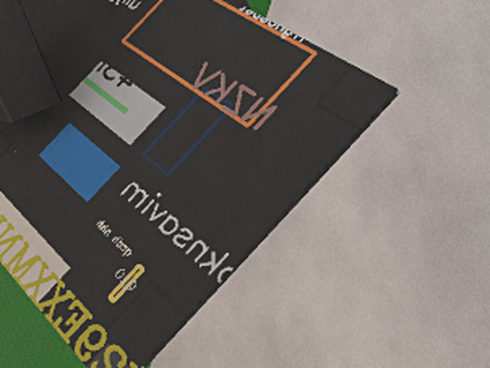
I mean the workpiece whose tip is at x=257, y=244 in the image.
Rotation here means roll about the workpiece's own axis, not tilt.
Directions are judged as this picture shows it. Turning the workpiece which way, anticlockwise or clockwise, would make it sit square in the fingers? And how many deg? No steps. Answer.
clockwise, 27.4°
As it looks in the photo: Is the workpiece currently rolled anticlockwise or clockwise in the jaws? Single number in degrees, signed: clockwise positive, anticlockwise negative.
-27.4
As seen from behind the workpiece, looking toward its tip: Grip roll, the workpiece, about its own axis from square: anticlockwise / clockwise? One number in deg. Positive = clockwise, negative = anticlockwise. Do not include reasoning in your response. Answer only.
27.4
